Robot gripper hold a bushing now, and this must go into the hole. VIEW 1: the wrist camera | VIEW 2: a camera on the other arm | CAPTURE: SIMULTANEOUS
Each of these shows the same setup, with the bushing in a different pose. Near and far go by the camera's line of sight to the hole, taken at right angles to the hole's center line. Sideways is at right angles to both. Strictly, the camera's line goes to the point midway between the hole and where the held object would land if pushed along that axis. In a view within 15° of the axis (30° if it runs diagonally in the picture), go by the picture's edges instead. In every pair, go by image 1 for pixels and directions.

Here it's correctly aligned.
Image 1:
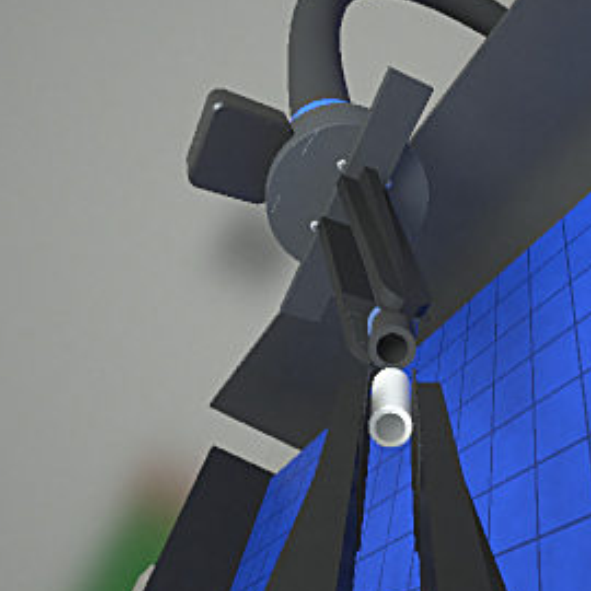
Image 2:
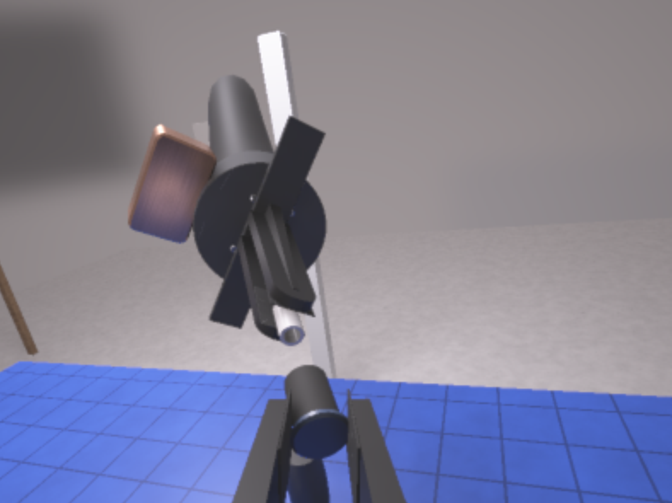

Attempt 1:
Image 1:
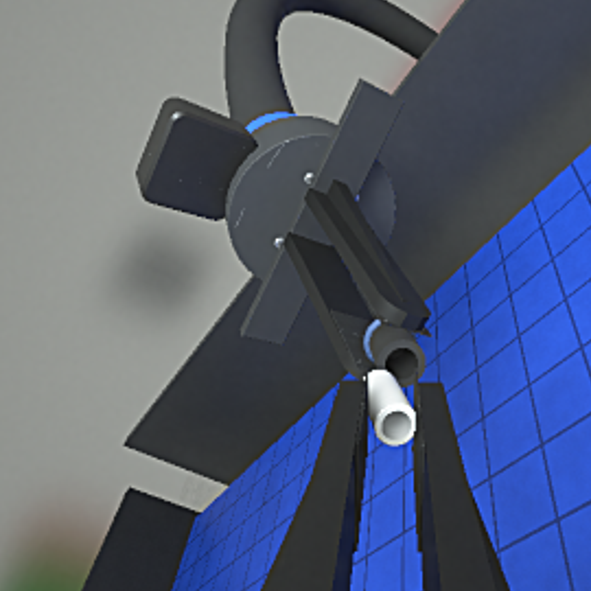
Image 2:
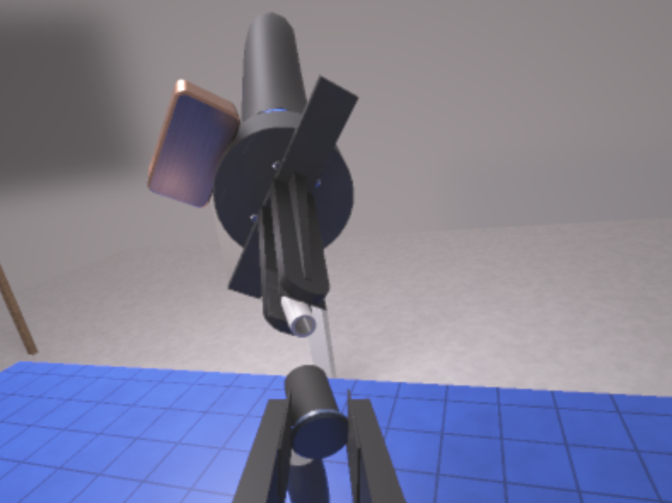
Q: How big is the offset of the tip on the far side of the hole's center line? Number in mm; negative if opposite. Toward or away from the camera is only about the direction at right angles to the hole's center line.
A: -4

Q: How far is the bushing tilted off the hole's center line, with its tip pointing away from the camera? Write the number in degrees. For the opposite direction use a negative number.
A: -1
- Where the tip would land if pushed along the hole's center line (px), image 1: (369, 362)
